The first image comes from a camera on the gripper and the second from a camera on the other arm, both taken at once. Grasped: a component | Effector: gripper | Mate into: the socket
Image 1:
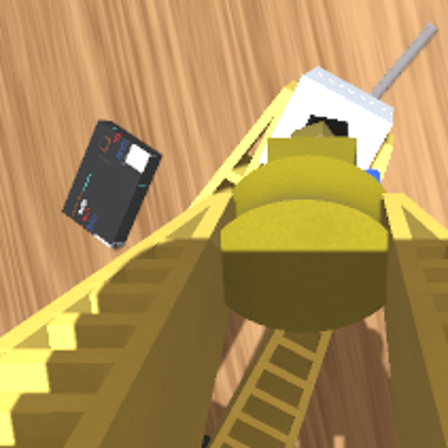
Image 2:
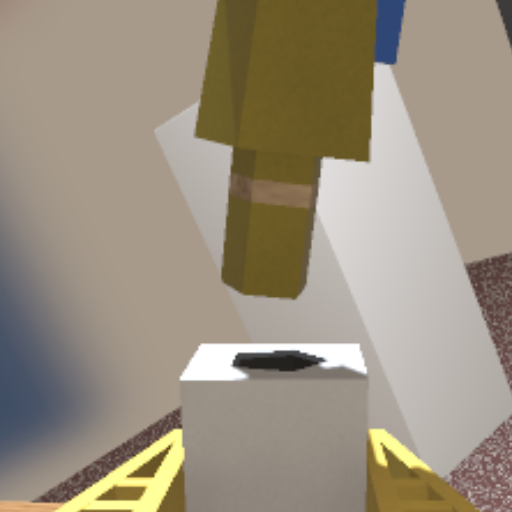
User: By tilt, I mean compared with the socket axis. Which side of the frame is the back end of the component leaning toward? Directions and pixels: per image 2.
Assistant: Right

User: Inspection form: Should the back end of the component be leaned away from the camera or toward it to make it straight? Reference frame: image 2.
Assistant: The back end should be leaned 4° away from the camera.

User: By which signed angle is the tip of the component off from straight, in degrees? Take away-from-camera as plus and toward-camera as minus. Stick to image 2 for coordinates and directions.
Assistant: +4°

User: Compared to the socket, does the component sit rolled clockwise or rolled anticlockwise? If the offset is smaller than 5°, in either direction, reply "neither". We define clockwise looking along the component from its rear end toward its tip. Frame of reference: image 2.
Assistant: Anticlockwise

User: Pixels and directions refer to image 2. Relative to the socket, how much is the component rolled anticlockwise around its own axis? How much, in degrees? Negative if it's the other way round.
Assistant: 28

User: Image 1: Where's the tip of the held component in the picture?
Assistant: [314, 146]

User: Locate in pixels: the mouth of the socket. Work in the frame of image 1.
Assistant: [324, 142]

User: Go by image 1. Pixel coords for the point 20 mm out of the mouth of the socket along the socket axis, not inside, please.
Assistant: [316, 156]

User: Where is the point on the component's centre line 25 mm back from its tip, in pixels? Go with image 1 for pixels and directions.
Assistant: [312, 178]

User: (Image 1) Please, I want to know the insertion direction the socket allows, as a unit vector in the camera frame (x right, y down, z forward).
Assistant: [0.07, -0.25, 0.96]

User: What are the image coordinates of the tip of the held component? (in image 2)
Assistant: [265, 289]

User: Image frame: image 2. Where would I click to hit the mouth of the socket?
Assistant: [277, 360]

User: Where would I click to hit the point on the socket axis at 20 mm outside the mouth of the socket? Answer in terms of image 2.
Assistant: [275, 222]

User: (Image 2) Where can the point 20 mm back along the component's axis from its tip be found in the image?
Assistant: [281, 145]

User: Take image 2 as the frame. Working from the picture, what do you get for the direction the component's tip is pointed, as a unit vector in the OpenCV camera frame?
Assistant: [-0.13, 0.92, 0.36]

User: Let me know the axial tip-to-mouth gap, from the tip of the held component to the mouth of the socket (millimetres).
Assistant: 10.5

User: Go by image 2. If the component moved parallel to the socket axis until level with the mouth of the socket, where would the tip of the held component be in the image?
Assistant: [266, 359]

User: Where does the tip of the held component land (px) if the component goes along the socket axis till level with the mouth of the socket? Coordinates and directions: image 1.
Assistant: [319, 139]

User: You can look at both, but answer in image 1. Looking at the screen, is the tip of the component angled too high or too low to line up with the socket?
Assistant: Too high

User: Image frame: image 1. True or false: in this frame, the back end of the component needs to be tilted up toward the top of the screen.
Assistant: True
